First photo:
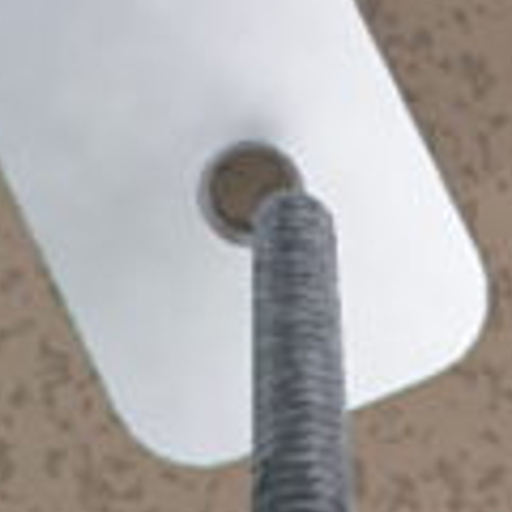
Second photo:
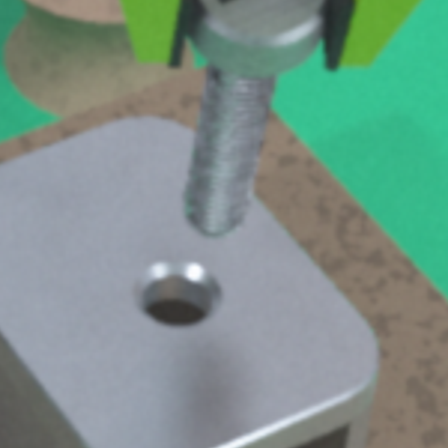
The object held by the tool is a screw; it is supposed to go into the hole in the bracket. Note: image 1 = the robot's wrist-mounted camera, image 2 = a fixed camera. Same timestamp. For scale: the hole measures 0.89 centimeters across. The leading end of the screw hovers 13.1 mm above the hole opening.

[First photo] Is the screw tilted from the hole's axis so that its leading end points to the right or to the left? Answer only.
right

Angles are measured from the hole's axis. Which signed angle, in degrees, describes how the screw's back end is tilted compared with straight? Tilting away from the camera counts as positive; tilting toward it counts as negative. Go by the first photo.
+19°
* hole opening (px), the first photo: (251, 194)
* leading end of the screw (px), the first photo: (294, 224)
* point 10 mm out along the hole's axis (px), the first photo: (253, 226)
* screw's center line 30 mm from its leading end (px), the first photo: (300, 463)
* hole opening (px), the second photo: (177, 294)
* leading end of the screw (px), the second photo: (214, 210)
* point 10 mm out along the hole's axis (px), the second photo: (183, 237)
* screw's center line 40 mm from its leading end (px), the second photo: (247, 47)
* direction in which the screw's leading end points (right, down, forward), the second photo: [-0.03, 0.40, 0.91]
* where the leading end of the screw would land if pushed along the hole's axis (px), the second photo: (206, 285)
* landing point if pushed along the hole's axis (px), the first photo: (288, 183)
